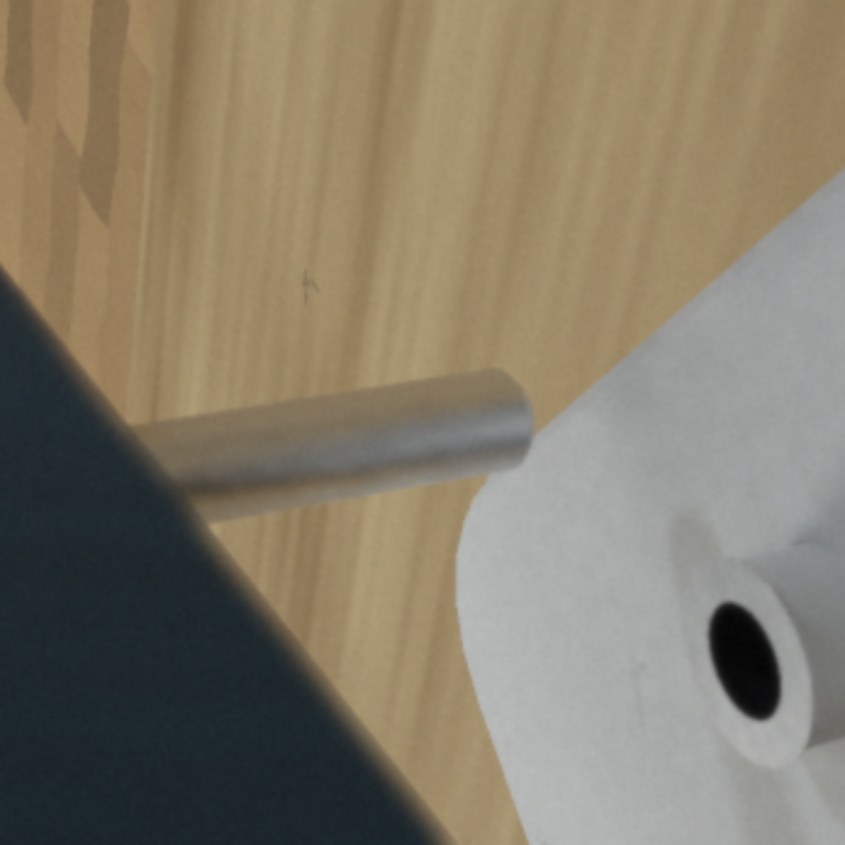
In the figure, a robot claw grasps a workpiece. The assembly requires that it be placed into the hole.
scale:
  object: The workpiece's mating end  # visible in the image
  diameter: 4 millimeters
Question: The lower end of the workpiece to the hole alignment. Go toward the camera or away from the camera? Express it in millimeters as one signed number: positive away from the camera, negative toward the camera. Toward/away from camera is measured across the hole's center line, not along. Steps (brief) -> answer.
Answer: Tip at (515,416), hole at (745,660)
Gap along the axis ≈ 2.6 mm
Pushed straight in, it lands at (572,403)
Its miss has a component of 91.6 px away from the camera
Scale that way ≈ 13.75 px/mm
Offset = 91.6 / 13.75 = 6.7 mm
Final answer: -6.7
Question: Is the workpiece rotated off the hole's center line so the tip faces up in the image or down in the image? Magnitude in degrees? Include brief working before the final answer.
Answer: Tip at (515,416)
10 mm back along its center line: (283,455)
If it were straight, that would be at (282,470)
The difference has a component of 12.9 px up in the image
At about 27.02 px/mm, that's 12.9 / 27.02 = 0.5 mm
Its back end leans asin(0.5 / 10) = 3° that way, so its tip points down in the image
Final answer: 3° down
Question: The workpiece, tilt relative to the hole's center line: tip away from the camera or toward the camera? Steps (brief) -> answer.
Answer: If it were straight, the workpiece would be seen about 62° from end-on
It's seen about 60° from end-on
Its back end leans 62 - 60 = 2° toward the camera, so its tip points away from the camera
Final answer: Away
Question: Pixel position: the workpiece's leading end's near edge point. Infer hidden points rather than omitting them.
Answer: (533,410)
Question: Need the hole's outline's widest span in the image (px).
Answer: 126
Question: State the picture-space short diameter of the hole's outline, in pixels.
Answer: 64
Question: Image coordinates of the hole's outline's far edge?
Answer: (713,665)
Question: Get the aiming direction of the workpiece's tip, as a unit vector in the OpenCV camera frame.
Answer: [0.93, -0.11, 0.35]
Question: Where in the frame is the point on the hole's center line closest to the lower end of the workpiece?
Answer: (683,678)
